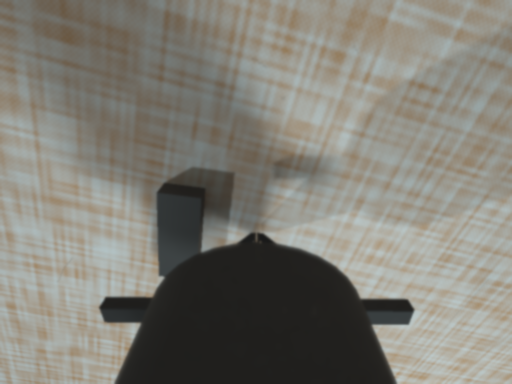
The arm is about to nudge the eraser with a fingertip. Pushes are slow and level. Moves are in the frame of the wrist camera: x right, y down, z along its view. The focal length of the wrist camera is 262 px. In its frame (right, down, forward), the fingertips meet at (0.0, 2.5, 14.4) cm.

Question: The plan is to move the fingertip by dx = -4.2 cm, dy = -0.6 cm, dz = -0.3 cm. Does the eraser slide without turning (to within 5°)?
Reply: No.

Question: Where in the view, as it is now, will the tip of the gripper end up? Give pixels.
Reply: (178, 226)
